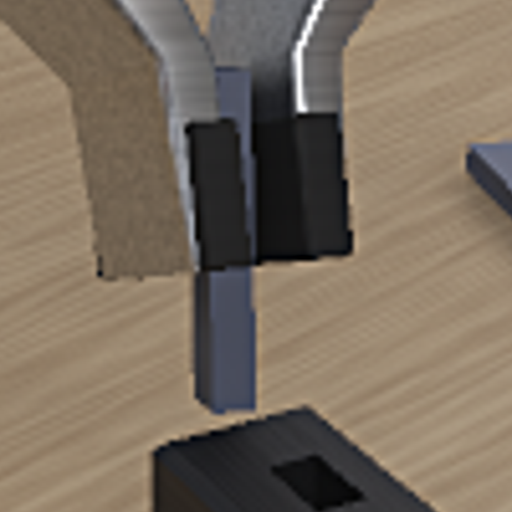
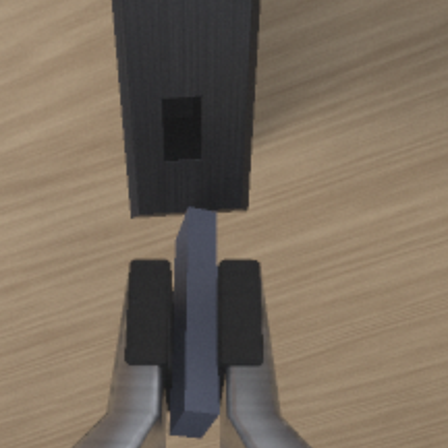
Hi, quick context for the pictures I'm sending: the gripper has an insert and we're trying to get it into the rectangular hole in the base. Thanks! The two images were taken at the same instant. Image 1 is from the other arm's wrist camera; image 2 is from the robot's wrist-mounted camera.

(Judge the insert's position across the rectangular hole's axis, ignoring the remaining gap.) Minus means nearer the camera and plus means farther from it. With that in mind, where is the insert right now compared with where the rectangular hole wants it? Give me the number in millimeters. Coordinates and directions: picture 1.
+13.3 mm

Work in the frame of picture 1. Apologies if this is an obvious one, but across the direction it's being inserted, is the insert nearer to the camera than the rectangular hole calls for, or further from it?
further

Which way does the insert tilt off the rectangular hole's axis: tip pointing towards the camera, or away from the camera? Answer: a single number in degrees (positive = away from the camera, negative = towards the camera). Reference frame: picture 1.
-16

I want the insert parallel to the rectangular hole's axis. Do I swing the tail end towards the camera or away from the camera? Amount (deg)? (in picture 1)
16 degrees towards

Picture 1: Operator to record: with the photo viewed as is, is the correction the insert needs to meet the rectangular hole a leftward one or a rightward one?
Rightward

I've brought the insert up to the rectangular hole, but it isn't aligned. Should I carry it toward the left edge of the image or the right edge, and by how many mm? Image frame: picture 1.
The right edge, 10.1 mm

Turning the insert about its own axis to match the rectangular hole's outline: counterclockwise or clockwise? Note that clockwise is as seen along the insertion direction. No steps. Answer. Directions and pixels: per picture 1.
counterclockwise

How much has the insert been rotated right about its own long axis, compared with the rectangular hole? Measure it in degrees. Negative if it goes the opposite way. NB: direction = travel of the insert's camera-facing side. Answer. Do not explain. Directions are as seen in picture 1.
-15

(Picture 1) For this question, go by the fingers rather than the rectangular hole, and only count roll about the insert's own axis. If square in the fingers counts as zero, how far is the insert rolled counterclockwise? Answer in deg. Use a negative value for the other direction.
-15

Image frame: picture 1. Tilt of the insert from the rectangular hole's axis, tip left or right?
right

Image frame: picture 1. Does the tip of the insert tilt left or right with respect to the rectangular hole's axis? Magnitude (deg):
3 degrees right
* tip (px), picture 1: (224, 404)
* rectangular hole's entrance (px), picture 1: (317, 482)
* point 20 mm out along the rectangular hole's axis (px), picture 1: (325, 310)
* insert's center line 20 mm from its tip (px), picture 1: (220, 222)
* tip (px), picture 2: (195, 226)
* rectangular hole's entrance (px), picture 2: (183, 130)
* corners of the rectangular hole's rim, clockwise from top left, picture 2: (162, 99), (202, 97), (202, 159), (164, 161)
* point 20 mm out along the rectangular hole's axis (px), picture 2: (196, 196)
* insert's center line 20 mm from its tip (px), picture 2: (194, 325)
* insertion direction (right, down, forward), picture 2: [-0.08, -0.67, 0.74]
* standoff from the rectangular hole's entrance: 1.5 mm
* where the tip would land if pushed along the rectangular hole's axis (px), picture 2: (194, 222)
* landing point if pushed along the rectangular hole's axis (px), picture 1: (224, 416)

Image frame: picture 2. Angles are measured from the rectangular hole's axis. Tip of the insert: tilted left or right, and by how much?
Right by 8°
